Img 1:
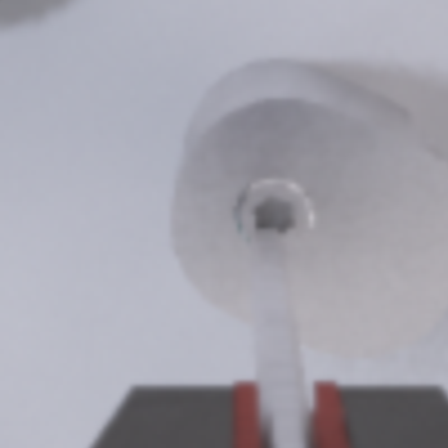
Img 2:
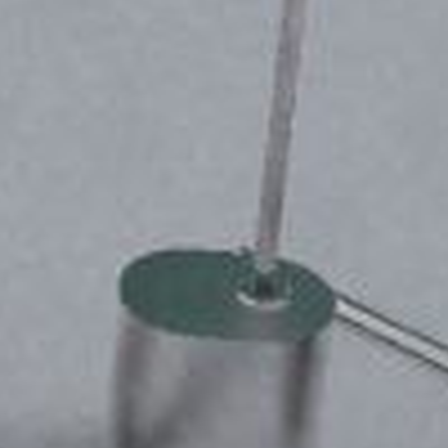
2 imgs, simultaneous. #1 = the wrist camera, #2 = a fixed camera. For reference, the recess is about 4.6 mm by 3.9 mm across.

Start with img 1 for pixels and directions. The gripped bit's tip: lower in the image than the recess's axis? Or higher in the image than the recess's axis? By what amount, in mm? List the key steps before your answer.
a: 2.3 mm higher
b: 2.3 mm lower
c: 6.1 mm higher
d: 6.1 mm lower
Tip at (266,244), recess at (274,217)
Gap along the axis ≈ 2.3 mm
Pushed straight in, it lands at (266,239)
Its miss has a component of 22.2 px down in the image
Scale that way ≈ 9.76 px/mm
Offset = 22.2 / 9.76 = 2.3 mm
So: b
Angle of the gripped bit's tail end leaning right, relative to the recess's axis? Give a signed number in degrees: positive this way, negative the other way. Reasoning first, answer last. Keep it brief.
Tip at (266,244)
50 mm back along its center line: (280,384)
If it were straight, that would be at (277,391)
The difference has a component of 3.3 px right
At about 13.83 px/mm, that's 3.3 / 13.83 = 0.2 mm
Its tail end leans asin(0.2 / 50) = 0° that way
So: 0
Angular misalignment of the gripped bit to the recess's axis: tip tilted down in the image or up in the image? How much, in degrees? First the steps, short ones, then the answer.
Tip at (266,244)
50 mm back along its center line: (280,384)
If it were straight, that would be at (277,391)
The difference has a component of 7.0 px up in the image
At about 13.23 px/mm, that's 7.0 / 13.23 = 0.5 mm
Its tail end leans asin(0.5 / 50) = 1° that way, so its tip points down in the image
So: down, 1°
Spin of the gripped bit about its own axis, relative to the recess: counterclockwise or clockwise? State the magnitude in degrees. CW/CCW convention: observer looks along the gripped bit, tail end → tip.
Can't tell exactly from this view: probably between 19° counterclockwise and 49° counterclockwise. I'd look again from closer, or from another side.
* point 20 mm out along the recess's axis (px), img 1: (278,261)
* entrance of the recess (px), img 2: (263,289)
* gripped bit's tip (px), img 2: (264,267)
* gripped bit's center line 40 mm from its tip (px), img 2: (292,24)
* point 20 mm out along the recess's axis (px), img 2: (277,169)
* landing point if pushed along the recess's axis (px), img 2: (262,280)
